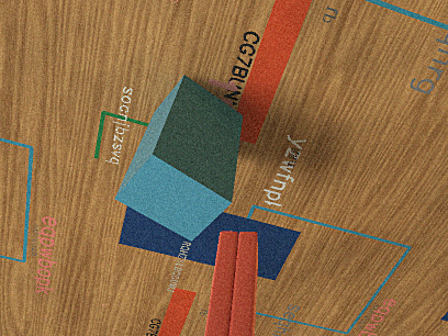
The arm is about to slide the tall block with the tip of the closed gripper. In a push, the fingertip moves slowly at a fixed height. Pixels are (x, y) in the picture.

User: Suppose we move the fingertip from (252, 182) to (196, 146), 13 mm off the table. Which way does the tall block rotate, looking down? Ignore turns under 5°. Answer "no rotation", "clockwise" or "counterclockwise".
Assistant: clockwise
